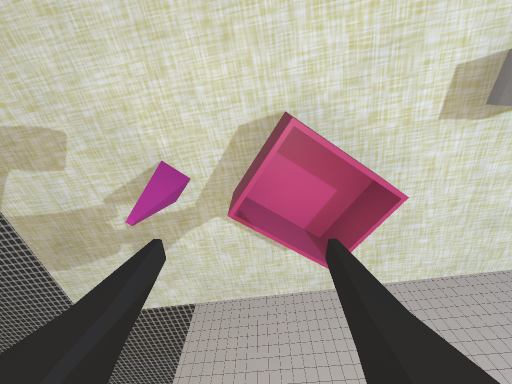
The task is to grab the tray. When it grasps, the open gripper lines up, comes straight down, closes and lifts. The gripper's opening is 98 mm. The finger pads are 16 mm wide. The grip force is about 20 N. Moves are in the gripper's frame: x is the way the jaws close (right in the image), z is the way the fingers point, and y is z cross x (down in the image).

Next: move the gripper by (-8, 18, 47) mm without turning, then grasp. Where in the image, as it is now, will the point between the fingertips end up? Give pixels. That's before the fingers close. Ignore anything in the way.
(239, 227)

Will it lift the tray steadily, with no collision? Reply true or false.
false
